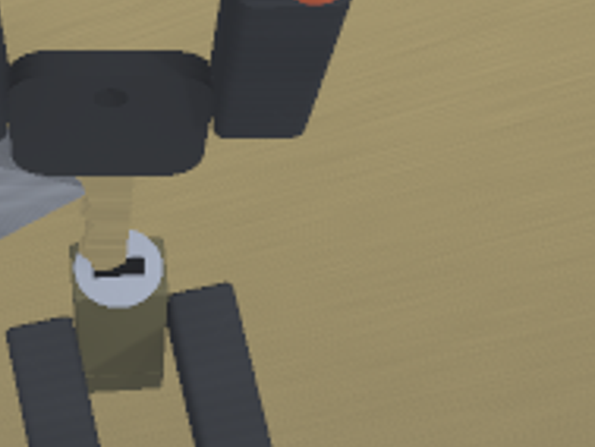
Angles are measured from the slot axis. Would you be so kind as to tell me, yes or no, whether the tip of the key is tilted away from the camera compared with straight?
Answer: Yes

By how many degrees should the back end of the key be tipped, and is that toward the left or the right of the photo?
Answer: 2°, toward the left.

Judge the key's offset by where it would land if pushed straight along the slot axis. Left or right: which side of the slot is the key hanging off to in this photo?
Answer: left

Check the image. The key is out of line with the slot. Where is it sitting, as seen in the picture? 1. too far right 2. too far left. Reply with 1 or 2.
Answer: 2
